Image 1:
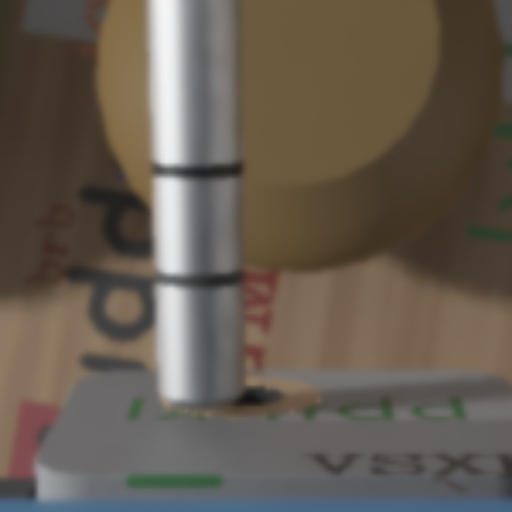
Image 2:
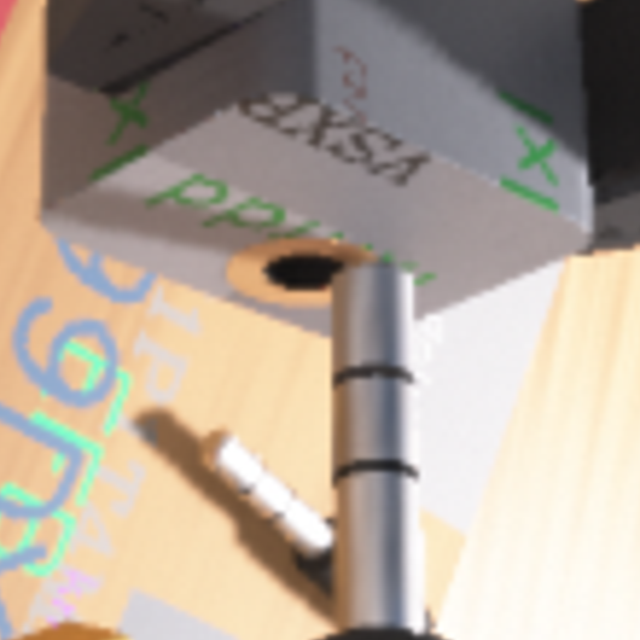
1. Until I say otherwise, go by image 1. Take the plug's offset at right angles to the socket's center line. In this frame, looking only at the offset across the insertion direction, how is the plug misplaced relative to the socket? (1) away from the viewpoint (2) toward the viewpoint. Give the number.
2

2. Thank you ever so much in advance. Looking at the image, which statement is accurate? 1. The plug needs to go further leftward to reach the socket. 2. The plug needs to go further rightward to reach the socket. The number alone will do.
2

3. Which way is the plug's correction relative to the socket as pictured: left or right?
Right
